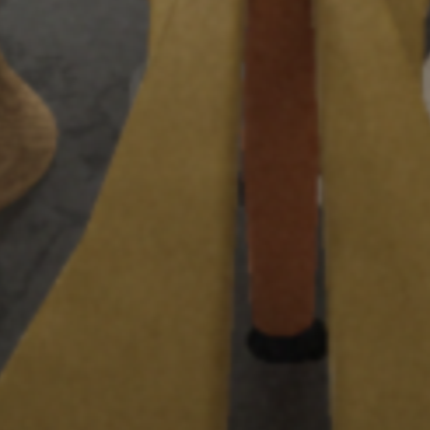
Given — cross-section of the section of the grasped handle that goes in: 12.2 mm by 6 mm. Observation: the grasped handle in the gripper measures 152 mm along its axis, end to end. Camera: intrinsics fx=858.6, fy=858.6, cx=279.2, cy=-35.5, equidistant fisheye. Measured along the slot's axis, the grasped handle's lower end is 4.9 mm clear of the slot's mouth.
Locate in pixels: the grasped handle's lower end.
(282, 327)

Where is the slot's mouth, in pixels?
(290, 339)

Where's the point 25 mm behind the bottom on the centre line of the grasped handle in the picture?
(282, 256)

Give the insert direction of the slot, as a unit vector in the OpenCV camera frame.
[0.00, 0.88, 0.47]

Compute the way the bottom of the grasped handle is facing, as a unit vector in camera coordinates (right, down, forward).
[0.01, 0.83, 0.56]

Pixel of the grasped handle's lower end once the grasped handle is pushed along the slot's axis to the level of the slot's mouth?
(282, 342)

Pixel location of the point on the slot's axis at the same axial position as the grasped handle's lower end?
(291, 325)

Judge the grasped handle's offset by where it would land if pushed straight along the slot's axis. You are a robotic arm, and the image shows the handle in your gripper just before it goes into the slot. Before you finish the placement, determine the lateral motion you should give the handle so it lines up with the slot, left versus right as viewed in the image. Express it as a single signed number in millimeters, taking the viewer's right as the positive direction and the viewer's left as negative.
+1.6 mm

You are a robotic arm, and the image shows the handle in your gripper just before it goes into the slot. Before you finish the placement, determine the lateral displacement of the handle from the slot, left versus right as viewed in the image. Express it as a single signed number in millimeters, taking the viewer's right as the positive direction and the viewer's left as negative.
-1.6 mm

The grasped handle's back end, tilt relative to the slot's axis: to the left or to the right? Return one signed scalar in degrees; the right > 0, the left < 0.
0

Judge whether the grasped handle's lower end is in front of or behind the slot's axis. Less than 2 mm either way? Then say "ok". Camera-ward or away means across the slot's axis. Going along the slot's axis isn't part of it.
ok

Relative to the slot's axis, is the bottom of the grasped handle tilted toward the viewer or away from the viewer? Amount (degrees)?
6 degrees away

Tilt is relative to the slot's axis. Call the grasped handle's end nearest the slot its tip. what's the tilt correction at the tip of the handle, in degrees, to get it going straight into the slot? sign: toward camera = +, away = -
+6°

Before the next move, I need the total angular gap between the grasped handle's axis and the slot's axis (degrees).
6
